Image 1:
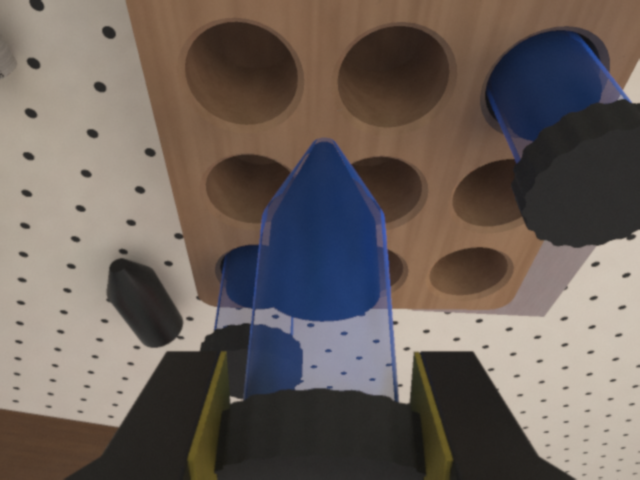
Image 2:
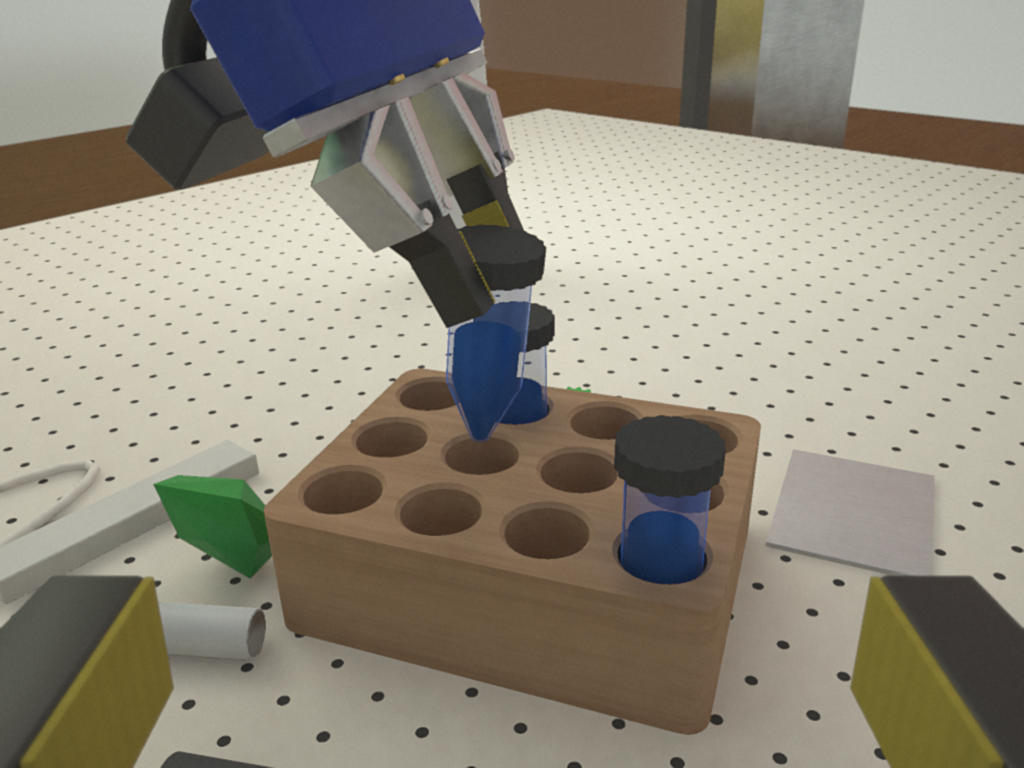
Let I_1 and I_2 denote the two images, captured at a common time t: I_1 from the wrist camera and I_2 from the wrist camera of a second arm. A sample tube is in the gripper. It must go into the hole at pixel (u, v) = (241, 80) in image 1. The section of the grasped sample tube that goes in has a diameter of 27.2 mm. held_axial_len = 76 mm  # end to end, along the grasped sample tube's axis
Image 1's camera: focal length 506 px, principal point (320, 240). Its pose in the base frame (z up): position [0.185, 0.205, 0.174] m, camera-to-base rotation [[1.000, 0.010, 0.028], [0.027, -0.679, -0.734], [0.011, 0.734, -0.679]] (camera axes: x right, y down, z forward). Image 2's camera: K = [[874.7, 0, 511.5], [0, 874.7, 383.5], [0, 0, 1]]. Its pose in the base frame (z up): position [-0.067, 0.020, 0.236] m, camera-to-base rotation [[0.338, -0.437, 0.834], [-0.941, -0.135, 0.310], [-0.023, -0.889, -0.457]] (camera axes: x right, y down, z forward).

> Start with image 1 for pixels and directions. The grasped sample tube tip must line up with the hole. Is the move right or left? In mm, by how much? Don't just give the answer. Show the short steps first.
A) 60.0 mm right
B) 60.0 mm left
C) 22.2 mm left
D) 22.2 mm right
Tip at (324, 147), hole at (241, 80)
Gap along the axis ≈ 18.5 mm
Pushed straight in, it lands at (323, 106)
Its miss has a component of 83.3 px right
Scale that way ≈ 3.75 px/mm
Offset = 83.3 / 3.75 = 22.2 mm
=> C
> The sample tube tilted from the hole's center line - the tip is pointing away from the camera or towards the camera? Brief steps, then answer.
If it were straight, the sample tube would be seen about 37° from end-on
It's seen about 44° from end-on
Its back end leans 44 - 37 = 7° away from the camera, so its tip points towards the camera
=> Towards
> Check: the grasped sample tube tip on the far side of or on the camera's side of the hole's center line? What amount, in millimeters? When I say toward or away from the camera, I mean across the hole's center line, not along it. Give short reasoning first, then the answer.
Image 1: tip at (324, 147), hole at (241, 80)
Image 2: tip at (479, 437), hole at (440, 507)
Let g be the gap along the axis, d the offset away from image 1's camera, and s the offset to the right in image 1
s ≈ 22.2 mm
In image 1 it looks 11.0 mm out along the axis: 0.51 g + 0.85 d - 0.13 s = 11.0
In image 2 it looks 24.5 mm out along the axis: 0.82 g - 0.3 d + 0.49 s = 24.5
Solving: g = 18.5 mm, d = 5.2 mm
=> 5.2 mm to the far side
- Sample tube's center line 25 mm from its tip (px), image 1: (323, 227)
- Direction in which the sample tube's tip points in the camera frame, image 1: [0.01, -0.81, 0.59]
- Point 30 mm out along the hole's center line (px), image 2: (435, 436)
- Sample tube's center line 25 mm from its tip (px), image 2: (484, 379)
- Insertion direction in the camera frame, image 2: [0.02, 0.89, 0.46]
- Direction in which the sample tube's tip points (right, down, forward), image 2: [-0.08, 0.86, 0.51]
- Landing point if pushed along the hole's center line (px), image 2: (481, 479)
